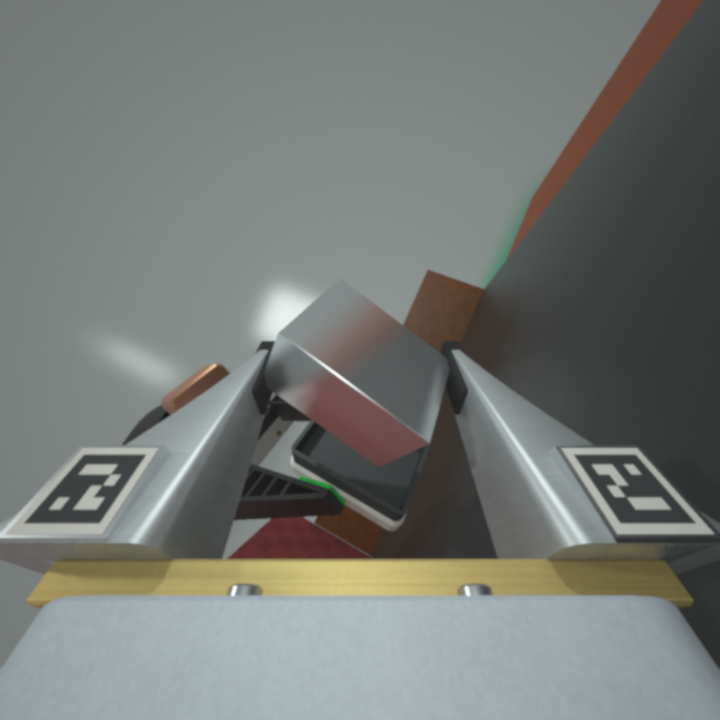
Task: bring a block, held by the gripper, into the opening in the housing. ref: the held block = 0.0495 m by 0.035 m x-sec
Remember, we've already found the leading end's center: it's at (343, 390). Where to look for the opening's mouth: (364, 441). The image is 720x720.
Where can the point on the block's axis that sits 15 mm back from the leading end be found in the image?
(360, 371)

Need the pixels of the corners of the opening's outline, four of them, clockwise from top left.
(337, 390), (429, 435), (402, 511), (294, 448)

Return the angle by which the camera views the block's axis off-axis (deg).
36

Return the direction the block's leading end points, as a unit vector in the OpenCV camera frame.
[-0.44, 0.52, 0.73]

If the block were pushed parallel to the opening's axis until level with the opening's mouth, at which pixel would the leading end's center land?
(339, 433)

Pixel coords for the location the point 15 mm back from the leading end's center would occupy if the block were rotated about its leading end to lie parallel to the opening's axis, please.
(345, 364)

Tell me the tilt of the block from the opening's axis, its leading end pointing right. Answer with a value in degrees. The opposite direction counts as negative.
-21

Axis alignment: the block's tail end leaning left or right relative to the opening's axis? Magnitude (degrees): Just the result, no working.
21° right

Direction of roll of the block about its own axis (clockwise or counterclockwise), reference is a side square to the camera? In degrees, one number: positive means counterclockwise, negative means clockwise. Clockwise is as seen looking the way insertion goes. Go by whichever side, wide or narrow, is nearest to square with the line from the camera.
7

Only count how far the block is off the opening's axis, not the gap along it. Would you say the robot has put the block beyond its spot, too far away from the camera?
Yes

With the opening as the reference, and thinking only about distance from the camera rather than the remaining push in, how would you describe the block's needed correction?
Closer to the camera

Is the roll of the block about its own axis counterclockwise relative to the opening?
yes

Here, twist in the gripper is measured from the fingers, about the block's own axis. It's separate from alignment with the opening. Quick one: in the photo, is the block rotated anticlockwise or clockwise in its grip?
It's rotated clockwise in its grip.

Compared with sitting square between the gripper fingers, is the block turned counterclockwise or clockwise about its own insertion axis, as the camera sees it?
Clockwise

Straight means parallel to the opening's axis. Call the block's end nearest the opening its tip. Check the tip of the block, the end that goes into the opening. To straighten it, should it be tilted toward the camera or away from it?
Toward the camera

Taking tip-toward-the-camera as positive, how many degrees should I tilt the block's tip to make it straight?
5 degrees
